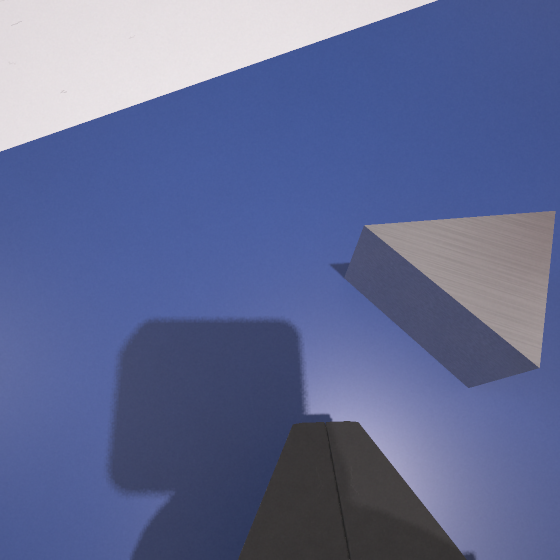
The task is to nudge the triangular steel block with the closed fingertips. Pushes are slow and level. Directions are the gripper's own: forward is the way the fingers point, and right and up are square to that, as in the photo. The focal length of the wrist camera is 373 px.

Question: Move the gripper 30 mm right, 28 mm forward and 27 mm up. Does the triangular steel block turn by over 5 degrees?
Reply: Yes.

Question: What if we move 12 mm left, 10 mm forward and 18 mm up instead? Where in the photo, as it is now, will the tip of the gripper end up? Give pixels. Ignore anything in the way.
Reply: (269, 340)
